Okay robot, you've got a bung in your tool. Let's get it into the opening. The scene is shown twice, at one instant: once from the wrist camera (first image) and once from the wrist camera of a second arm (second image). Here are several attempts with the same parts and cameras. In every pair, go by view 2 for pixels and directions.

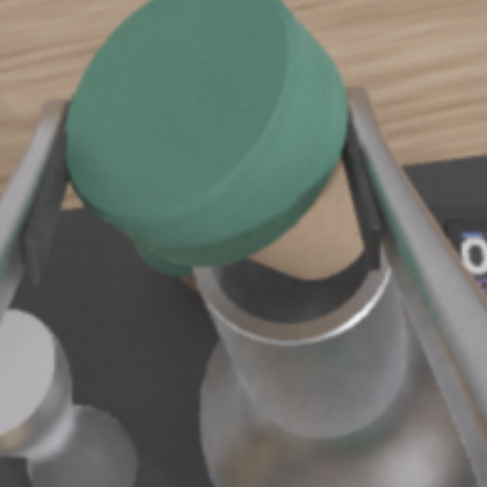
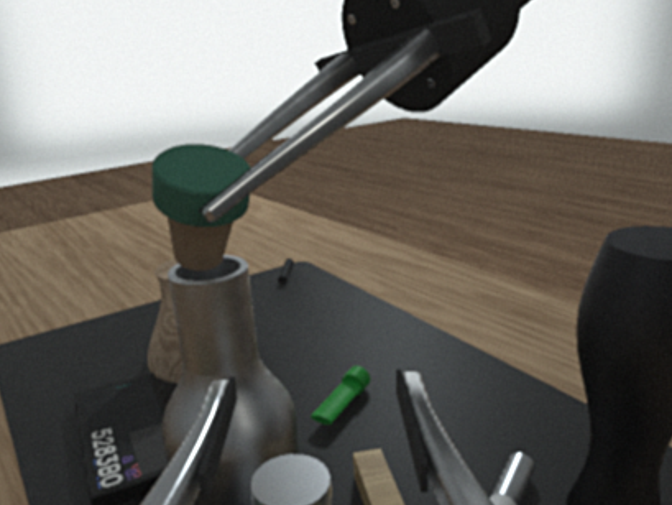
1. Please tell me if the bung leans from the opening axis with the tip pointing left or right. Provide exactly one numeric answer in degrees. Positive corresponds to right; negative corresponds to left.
-9
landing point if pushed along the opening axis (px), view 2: [200, 265]
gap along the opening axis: 5.1 mm

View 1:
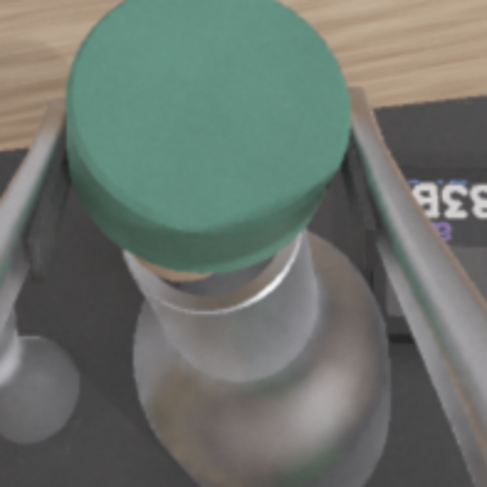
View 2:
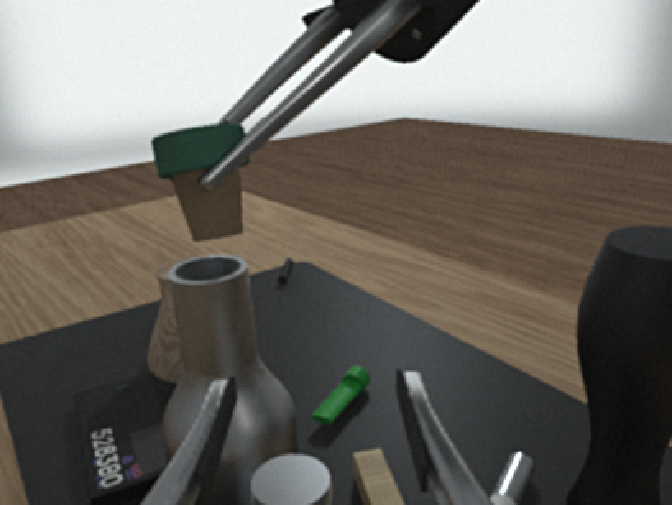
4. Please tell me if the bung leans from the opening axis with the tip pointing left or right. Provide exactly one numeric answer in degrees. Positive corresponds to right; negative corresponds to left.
4
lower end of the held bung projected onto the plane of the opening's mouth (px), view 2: [222, 267]
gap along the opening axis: 14.3 mm

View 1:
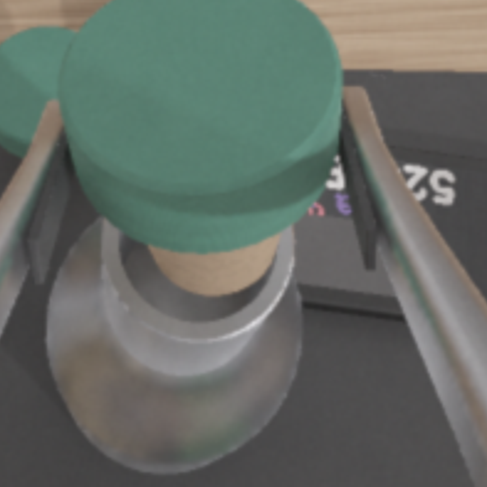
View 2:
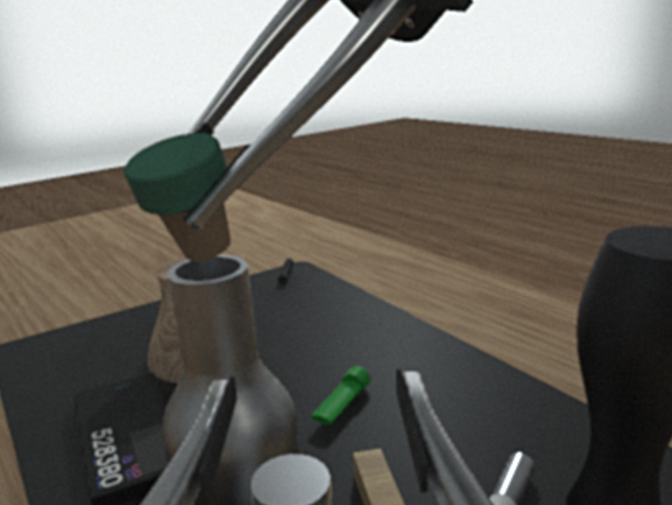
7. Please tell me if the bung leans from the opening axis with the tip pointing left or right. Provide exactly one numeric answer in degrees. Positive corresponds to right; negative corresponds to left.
12
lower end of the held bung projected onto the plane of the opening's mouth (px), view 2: [210, 266]
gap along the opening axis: 9.6 mm
